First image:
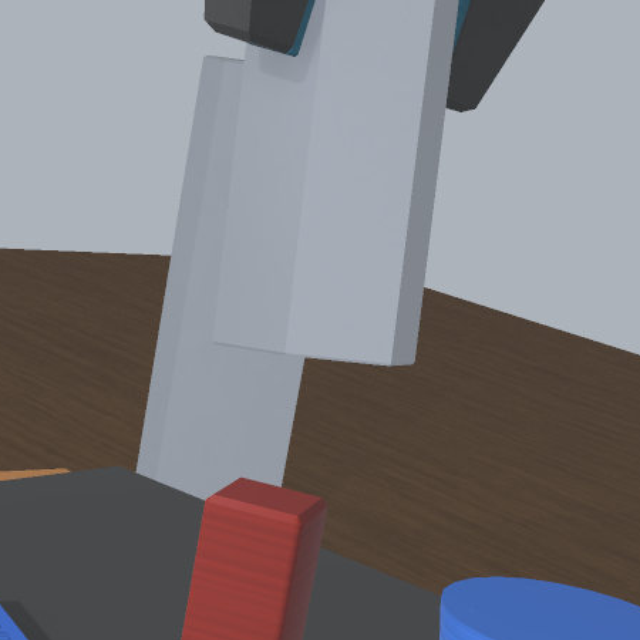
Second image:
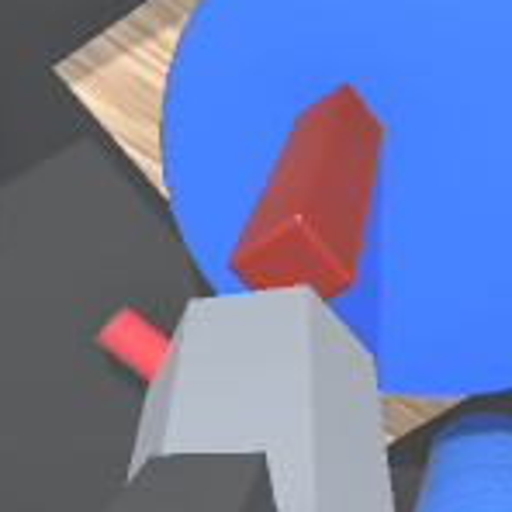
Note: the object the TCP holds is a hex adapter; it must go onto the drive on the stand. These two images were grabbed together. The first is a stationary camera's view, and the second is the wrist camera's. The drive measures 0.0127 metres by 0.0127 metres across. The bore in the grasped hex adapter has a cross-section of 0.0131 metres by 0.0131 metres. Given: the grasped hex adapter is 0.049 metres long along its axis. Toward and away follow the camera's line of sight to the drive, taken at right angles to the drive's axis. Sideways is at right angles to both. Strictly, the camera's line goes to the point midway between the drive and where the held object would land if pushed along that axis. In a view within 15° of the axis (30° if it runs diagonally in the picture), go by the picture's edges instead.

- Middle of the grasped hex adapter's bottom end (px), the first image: [314, 354]
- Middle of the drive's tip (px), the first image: [268, 495]
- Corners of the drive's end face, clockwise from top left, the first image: [213, 494], [240, 477], [322, 497], [297, 516]
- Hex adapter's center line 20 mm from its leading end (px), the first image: [333, 191]
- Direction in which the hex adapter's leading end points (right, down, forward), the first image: [-0.11, 0.99, 0.08]
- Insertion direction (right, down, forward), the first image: [-0.16, 0.96, 0.23]
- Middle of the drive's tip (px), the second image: [289, 275]
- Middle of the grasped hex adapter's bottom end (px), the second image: [262, 372]
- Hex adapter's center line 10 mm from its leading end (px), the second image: [260, 429]
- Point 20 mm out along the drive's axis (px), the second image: [261, 358]
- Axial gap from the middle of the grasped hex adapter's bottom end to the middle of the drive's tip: 18 mm
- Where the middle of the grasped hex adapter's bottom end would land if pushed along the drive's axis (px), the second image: [287, 294]
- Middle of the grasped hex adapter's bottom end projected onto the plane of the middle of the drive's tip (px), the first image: [288, 496]
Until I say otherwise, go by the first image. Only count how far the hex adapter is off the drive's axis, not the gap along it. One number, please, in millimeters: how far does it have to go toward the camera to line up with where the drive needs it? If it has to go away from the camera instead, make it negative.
+2 mm
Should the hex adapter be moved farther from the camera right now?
No
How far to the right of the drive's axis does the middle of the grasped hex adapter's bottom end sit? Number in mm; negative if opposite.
+2
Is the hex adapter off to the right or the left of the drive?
It's off to the right.
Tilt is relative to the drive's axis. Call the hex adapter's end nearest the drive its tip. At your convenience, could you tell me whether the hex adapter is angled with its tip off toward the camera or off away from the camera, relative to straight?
Toward
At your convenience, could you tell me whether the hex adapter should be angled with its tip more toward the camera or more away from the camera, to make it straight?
Away
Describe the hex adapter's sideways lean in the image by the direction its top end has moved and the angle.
Left, 4°
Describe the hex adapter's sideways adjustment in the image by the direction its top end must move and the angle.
Right, 4°
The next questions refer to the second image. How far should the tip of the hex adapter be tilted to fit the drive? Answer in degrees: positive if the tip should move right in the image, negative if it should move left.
+9°
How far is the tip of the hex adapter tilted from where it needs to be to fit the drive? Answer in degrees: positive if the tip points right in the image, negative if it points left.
-9°
